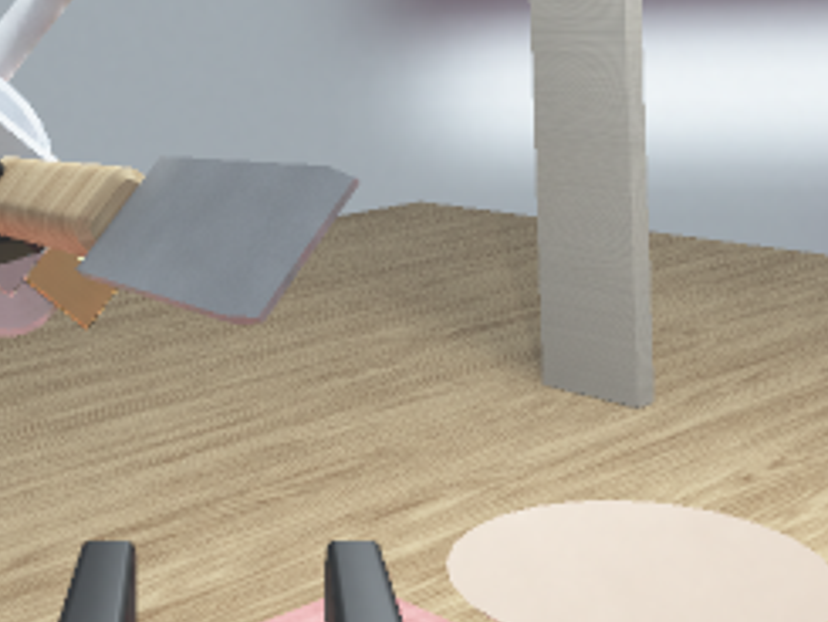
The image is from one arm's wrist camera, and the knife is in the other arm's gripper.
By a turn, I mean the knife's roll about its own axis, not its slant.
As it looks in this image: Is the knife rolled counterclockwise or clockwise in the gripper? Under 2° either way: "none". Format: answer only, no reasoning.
none
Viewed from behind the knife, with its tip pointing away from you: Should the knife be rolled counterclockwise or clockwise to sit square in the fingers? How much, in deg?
0°
